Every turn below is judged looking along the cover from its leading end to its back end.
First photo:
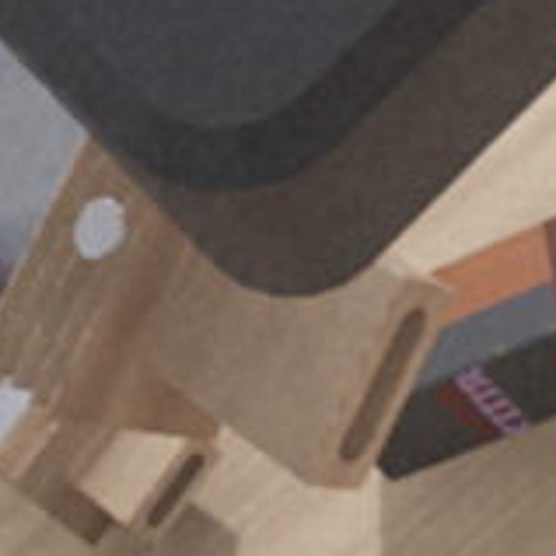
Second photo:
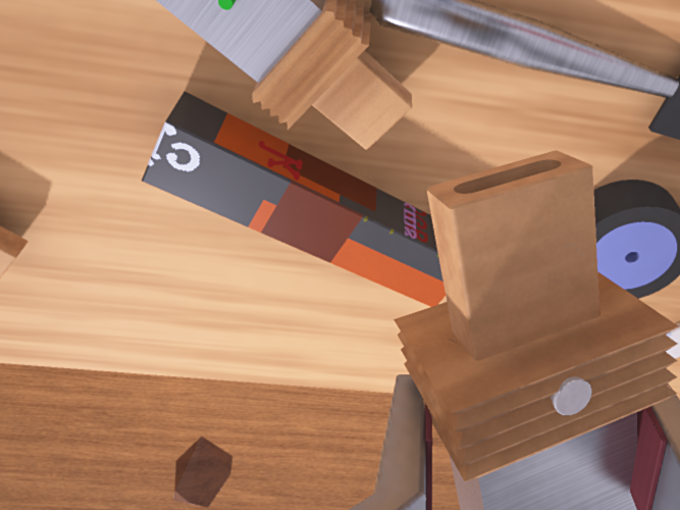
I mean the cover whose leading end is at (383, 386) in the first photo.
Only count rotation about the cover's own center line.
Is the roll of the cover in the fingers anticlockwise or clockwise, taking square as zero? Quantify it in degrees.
20 degrees anticlockwise
